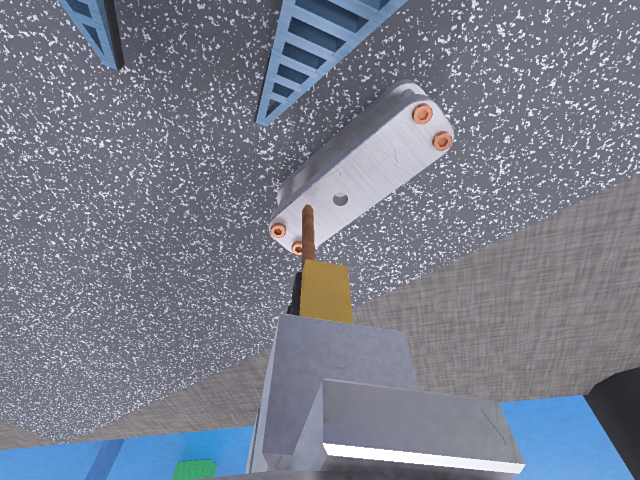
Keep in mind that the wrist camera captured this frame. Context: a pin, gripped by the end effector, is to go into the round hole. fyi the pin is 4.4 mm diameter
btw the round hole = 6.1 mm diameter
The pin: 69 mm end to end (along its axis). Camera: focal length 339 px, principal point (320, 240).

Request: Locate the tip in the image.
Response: (307, 207)

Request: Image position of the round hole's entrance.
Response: (340, 199)

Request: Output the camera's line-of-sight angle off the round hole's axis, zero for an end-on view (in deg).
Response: 29°

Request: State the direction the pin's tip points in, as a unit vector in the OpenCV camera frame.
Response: [-0.03, -0.65, 0.76]

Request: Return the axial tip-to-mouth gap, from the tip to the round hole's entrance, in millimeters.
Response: 5.1 mm

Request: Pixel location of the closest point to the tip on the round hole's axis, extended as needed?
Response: (340, 205)

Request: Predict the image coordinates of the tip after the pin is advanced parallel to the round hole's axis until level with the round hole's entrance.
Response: (308, 200)

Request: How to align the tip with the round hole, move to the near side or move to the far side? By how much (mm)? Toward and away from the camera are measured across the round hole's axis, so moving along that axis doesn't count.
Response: Near side, 1.4 mm

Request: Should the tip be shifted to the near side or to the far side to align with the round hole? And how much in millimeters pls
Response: Near side, 1.4 mm

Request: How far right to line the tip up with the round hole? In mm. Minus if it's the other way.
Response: 12.7

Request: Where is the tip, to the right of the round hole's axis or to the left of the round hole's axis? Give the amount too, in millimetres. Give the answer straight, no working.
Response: Left, 12.7 mm

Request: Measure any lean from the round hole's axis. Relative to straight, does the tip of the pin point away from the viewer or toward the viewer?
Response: toward

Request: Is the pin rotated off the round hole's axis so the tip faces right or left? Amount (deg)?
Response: Left, 4°

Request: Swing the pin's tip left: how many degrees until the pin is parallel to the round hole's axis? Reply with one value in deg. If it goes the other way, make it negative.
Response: -4
